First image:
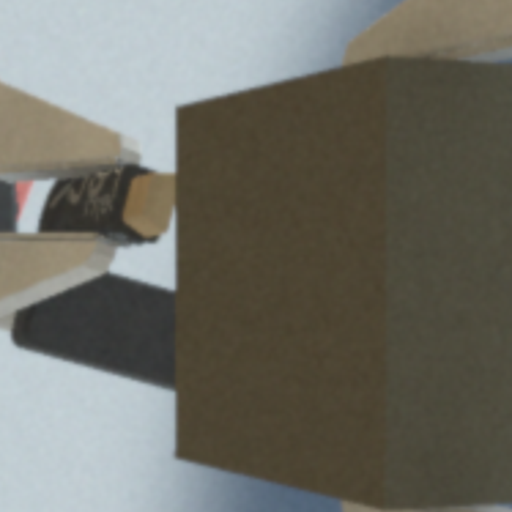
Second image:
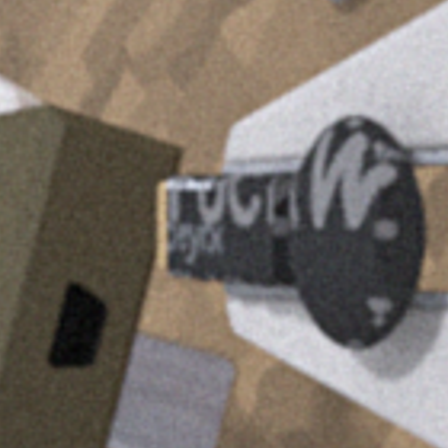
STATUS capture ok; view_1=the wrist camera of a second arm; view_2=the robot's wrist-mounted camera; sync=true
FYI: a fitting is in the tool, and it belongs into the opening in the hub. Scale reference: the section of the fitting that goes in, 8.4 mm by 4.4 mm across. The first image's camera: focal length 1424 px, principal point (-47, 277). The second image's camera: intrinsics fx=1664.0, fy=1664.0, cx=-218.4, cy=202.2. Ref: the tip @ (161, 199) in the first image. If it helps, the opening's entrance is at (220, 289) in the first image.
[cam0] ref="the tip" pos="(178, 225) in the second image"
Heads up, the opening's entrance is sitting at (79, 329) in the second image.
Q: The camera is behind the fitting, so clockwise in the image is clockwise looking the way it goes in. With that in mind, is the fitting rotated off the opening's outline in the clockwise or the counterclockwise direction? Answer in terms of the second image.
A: It's rotated off in the counterclockwise direction.
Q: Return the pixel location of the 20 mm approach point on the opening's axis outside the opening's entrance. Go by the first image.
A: (145, 288)
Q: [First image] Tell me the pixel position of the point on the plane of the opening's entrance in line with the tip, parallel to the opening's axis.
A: (207, 193)
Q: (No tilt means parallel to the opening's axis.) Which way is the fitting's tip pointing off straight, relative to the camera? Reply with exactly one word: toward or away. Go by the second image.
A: away
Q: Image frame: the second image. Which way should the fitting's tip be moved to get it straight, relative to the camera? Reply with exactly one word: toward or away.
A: toward
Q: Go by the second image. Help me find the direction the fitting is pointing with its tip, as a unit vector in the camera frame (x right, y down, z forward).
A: [-0.18, 0.00, 0.98]
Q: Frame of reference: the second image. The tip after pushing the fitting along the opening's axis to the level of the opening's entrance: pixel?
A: (123, 225)
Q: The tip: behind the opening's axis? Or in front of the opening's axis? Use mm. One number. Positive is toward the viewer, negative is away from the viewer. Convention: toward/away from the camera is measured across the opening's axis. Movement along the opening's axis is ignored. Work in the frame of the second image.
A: -4.3
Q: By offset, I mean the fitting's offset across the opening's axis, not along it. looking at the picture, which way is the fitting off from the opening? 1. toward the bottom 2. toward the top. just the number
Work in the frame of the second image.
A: 2
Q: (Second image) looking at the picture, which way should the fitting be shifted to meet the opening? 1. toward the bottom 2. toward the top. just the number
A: 1
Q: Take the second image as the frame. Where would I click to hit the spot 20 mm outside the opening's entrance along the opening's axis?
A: (169, 341)
